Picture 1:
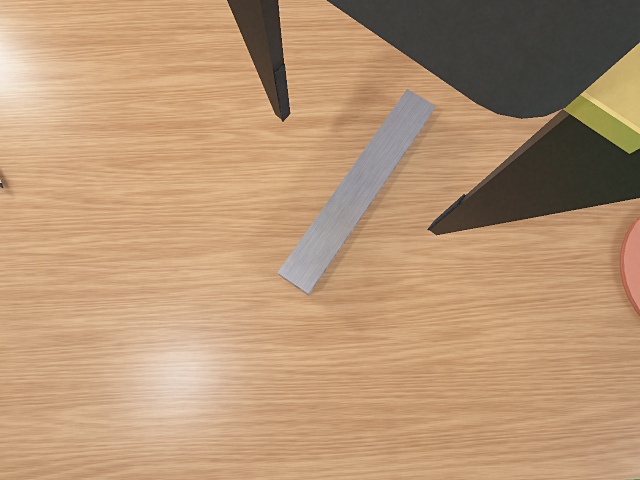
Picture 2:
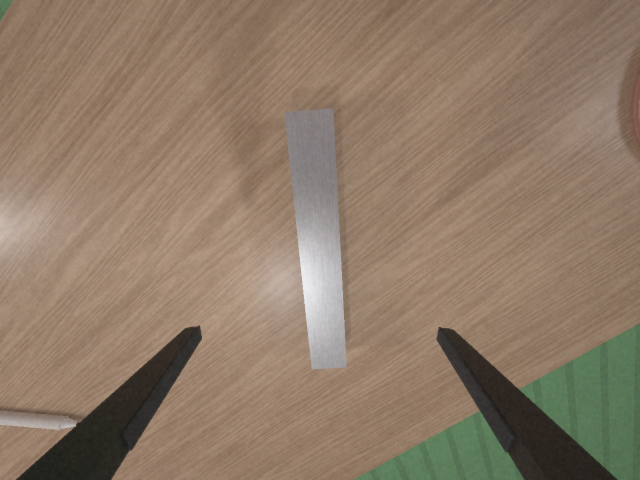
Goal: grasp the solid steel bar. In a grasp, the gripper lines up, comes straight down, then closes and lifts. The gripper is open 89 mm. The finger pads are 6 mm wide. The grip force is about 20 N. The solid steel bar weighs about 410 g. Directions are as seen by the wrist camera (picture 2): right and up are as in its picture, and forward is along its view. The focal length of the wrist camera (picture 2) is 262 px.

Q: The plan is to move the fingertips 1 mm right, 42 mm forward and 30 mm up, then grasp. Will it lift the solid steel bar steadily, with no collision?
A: Yes
